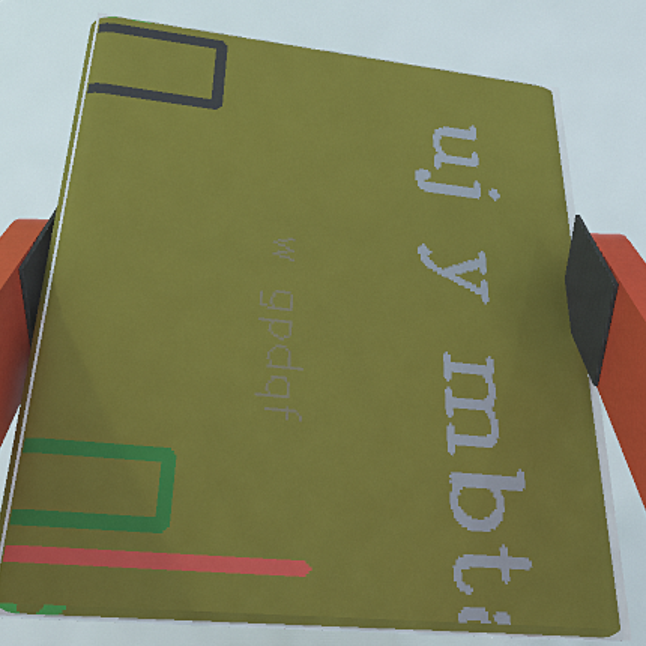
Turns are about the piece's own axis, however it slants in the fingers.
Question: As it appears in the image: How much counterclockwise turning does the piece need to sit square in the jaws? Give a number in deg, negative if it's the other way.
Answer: 13
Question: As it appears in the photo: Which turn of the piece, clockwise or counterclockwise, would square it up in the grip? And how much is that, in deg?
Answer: counterclockwise, 13°
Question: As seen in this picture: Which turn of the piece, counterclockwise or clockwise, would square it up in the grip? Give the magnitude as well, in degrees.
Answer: counterclockwise, 13°
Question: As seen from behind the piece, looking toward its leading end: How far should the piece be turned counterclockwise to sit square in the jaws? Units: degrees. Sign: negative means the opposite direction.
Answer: 13
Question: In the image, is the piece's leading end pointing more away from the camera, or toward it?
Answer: away
